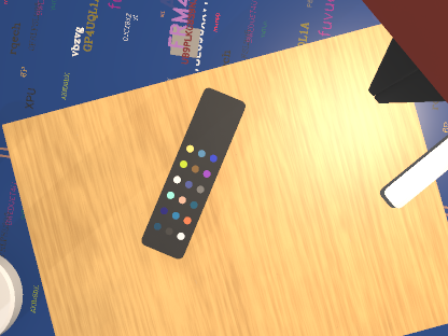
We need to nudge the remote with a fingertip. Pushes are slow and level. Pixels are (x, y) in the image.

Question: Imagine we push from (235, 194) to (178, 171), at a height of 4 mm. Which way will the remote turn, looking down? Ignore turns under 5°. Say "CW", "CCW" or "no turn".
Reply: CW
